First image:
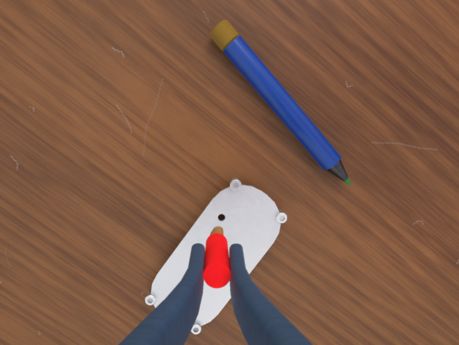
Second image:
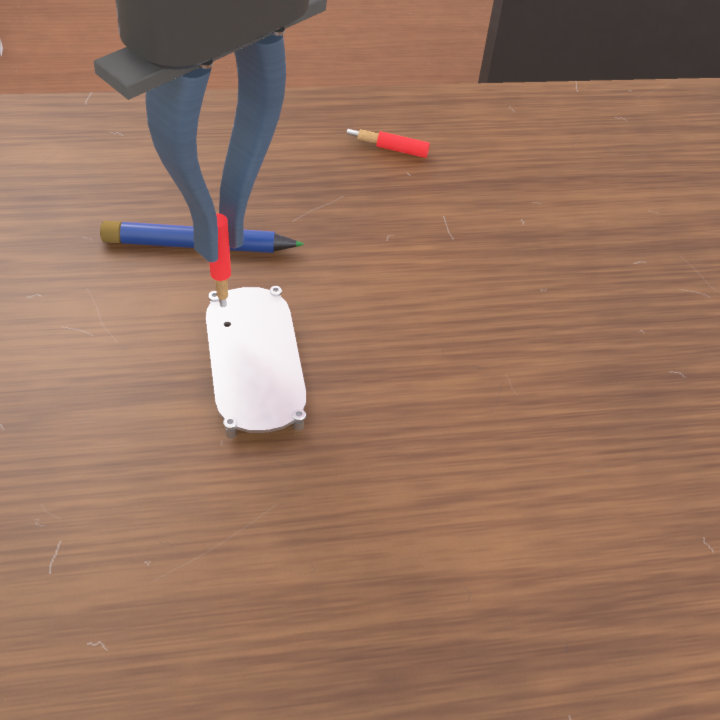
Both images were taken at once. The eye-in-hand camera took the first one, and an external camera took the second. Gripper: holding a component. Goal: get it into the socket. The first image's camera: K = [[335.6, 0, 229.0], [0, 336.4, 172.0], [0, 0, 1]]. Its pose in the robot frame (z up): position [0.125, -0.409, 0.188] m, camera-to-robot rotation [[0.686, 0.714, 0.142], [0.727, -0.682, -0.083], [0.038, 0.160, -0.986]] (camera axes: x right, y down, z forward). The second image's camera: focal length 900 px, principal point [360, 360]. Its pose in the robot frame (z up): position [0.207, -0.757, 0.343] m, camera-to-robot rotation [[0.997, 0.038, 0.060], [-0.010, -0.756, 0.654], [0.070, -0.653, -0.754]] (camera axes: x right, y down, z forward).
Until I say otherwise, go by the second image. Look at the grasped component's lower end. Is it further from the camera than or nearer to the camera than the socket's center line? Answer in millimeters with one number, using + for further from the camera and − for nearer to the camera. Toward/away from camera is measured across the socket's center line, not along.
-2.7

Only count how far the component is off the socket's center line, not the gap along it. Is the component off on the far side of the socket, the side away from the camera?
No

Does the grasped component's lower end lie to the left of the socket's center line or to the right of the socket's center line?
Left
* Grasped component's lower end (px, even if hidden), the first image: [216, 229]
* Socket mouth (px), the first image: [221, 217]
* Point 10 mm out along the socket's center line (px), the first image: [221, 223]
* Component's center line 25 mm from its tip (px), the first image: [216, 246]
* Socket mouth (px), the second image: [227, 324]
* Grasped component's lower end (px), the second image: [223, 305]
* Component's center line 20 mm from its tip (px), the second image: [220, 275]
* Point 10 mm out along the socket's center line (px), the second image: [226, 310]
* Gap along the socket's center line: 16.4 mm
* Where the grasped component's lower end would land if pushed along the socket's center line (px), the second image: [224, 328]
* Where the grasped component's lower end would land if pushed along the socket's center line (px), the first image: [216, 219]
